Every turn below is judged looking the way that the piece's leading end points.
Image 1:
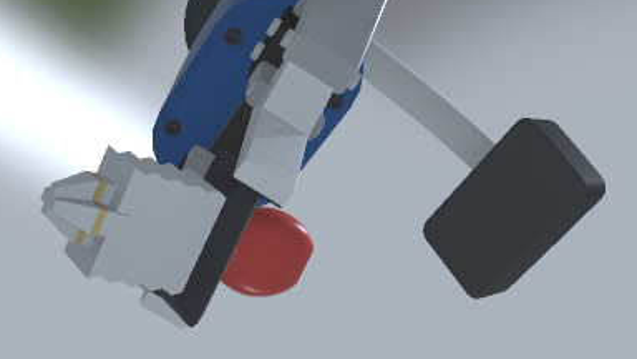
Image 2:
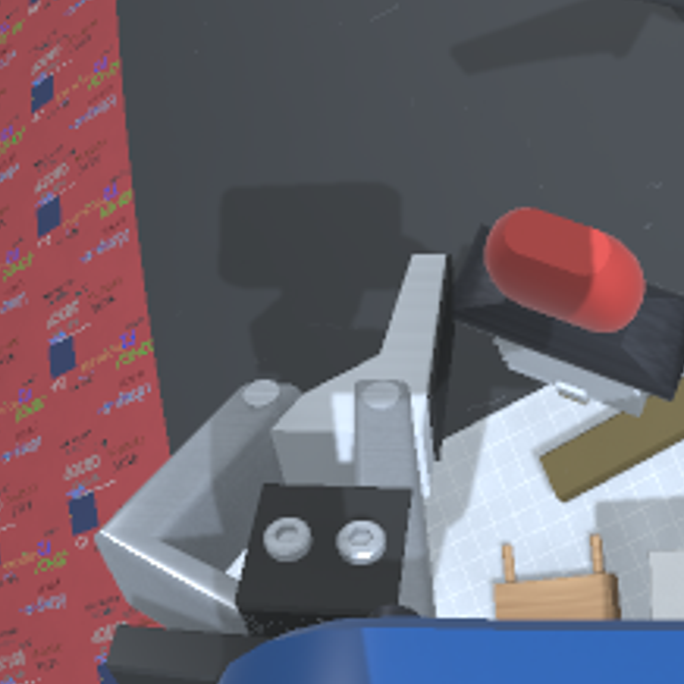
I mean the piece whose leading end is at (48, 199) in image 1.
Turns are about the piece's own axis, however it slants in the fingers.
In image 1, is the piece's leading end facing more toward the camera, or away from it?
toward
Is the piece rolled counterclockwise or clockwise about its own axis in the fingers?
clockwise
